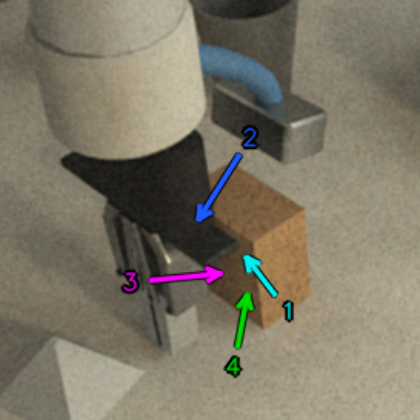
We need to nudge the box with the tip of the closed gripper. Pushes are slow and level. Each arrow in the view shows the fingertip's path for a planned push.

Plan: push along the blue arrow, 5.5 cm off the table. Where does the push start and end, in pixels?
From [239, 155] to [198, 219]

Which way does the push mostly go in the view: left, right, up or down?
down

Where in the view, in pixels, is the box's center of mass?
[247, 245]

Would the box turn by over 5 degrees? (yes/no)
yes
